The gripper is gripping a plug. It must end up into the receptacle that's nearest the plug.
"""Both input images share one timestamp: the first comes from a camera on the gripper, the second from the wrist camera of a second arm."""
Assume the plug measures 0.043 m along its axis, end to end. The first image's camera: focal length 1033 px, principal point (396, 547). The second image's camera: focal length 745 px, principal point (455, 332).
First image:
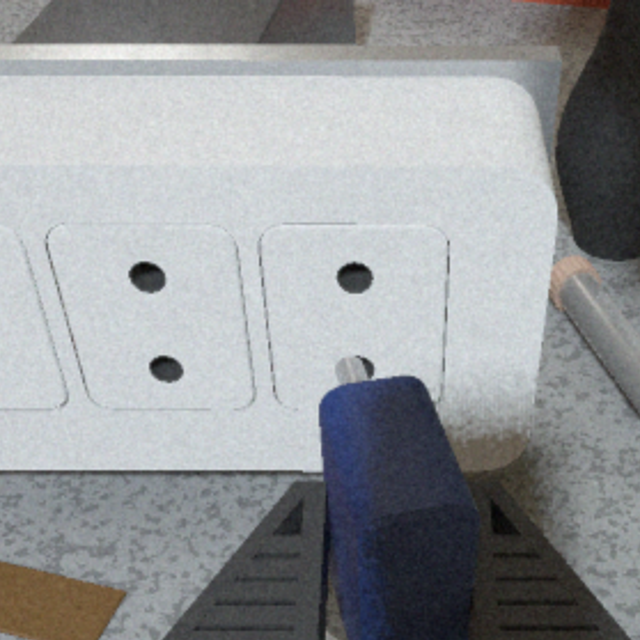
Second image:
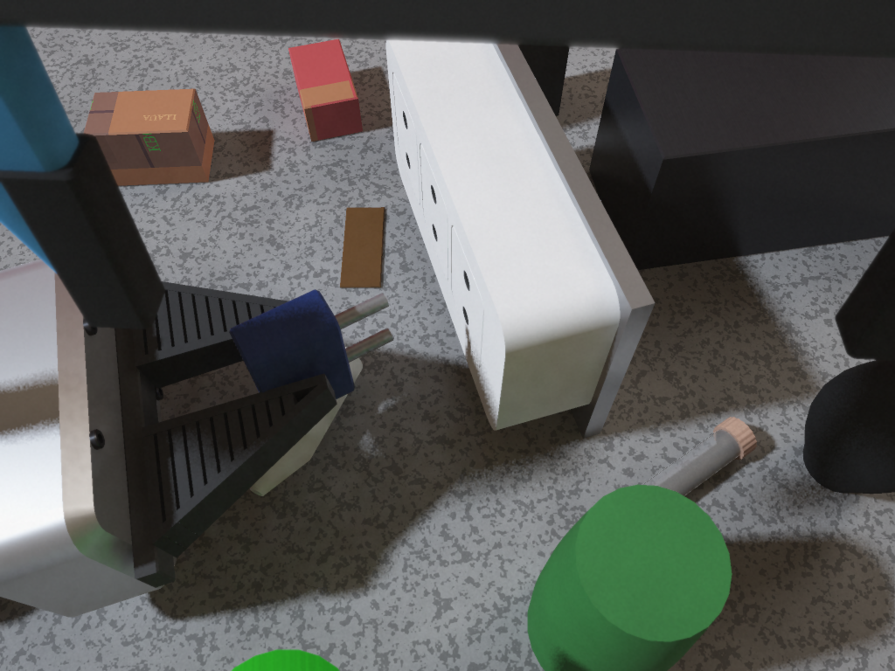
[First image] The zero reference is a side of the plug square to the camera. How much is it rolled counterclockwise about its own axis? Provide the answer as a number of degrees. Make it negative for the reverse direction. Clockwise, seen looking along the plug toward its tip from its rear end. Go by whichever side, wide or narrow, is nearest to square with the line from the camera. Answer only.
-12.0

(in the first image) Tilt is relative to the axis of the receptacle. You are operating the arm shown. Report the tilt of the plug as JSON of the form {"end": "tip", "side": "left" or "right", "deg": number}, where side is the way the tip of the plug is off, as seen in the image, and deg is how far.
{"end": "tip", "side": "left", "deg": 13.7}

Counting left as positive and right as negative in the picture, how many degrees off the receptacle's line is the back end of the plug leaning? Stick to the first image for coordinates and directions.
-13.7°

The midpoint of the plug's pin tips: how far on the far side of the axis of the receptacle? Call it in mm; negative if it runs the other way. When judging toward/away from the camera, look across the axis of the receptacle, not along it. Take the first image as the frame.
0

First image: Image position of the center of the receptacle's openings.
(356, 325)

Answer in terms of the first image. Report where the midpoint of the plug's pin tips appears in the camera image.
(350, 414)

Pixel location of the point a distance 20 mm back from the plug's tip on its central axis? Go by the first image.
(379, 502)

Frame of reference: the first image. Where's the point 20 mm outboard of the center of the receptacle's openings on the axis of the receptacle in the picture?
(353, 400)

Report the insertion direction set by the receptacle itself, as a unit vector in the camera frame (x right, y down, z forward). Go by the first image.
[0.00, -0.74, 0.67]

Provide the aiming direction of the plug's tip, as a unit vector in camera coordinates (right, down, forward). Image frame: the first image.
[-0.24, -0.72, 0.65]

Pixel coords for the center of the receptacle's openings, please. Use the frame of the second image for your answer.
(466, 298)

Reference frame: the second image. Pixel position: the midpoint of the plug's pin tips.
(389, 316)

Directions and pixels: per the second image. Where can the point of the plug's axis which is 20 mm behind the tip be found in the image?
(328, 346)

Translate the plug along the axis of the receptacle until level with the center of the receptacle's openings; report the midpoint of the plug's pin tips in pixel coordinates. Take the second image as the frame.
(465, 297)

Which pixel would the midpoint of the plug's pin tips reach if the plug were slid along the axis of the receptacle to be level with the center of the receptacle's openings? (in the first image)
(354, 324)

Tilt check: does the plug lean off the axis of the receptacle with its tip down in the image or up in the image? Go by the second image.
up

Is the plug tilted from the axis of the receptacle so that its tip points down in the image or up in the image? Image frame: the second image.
up
